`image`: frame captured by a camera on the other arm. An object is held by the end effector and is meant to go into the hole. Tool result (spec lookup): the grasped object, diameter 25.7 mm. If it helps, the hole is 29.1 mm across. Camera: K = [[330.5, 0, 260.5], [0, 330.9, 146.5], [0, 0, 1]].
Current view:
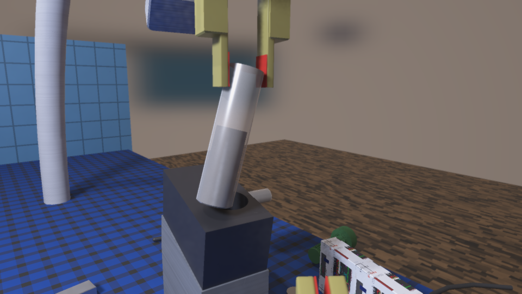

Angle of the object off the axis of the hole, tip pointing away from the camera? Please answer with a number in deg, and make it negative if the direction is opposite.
-17.7
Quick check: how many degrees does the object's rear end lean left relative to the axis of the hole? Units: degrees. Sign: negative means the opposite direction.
-9.4
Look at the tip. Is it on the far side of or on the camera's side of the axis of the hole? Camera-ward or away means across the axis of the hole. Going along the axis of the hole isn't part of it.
Camera's side
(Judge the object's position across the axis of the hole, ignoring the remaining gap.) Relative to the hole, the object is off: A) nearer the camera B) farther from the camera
A
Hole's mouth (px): (229, 199)
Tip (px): (214, 203)
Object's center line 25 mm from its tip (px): (222, 168)
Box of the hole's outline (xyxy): [209, 190, 248, 210]
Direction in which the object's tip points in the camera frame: [-0.23, 0.97, 0.02]
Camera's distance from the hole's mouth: 25.4 cm
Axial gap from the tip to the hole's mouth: 6 mm
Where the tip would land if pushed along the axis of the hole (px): (213, 211)
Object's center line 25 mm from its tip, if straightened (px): (216, 170)
